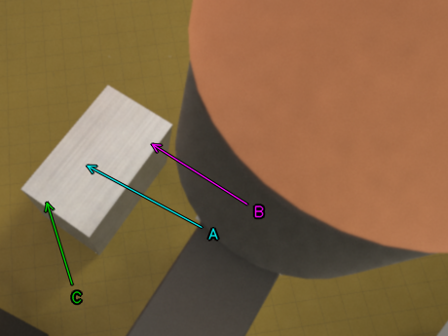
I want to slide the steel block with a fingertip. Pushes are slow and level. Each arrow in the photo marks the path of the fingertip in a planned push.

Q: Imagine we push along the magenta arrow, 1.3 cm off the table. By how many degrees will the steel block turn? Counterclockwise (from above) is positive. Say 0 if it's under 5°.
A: 21
